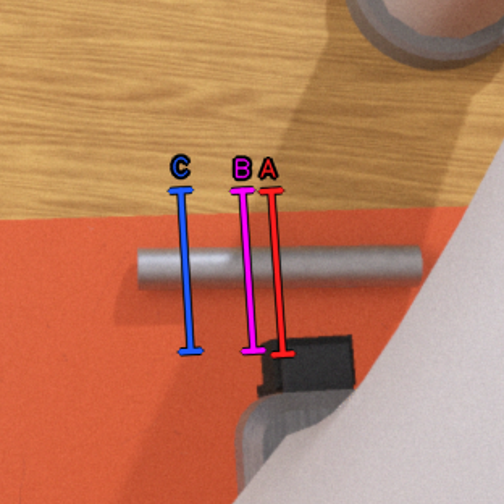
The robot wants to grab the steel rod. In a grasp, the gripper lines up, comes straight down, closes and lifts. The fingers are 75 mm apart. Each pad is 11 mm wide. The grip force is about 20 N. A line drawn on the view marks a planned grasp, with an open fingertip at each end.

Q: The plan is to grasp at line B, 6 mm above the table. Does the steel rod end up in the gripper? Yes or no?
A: Yes
